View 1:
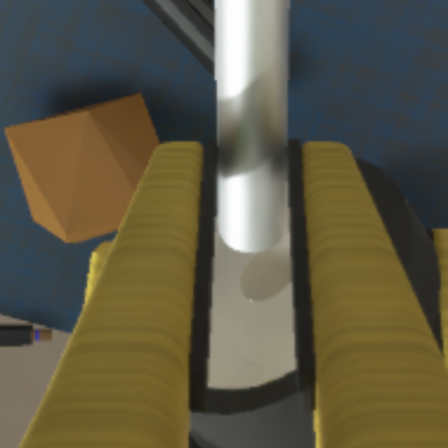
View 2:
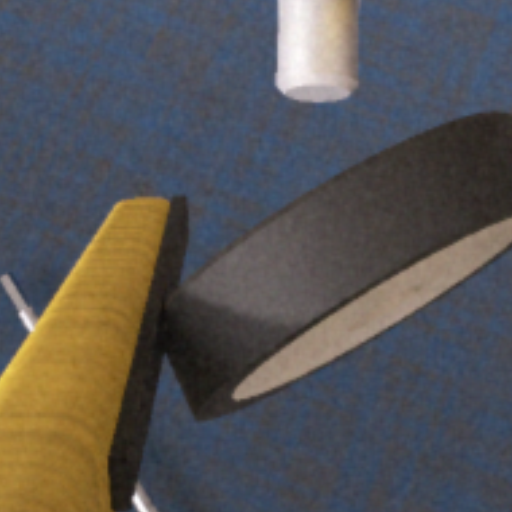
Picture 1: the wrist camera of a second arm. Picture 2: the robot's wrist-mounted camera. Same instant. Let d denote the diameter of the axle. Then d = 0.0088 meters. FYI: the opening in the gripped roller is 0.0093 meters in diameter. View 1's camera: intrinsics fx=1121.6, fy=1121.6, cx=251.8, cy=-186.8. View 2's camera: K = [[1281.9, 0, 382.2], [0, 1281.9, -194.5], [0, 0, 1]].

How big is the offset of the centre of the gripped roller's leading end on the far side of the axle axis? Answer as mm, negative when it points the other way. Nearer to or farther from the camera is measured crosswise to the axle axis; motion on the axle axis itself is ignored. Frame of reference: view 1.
5
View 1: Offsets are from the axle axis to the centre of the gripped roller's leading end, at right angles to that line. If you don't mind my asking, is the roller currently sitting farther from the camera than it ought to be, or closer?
farther
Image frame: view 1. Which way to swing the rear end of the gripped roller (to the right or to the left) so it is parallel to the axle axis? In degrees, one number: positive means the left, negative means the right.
29
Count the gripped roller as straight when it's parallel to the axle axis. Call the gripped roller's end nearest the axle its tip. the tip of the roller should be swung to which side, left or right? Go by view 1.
right
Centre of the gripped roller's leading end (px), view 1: (268, 271)
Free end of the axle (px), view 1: (252, 231)
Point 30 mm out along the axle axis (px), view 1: (252, 391)
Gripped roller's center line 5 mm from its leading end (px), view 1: (285, 294)
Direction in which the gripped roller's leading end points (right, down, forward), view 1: [-0.49, -0.79, -0.37]
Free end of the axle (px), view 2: (317, 93)
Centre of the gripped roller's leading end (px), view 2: (341, 220)
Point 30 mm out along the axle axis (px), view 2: (311, 402)
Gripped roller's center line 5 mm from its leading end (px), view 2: (364, 263)
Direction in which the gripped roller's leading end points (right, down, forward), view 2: [-0.49, -0.77, 0.42]
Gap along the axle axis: 12 mm
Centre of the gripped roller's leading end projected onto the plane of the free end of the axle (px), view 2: (342, 105)
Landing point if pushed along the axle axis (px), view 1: (269, 204)
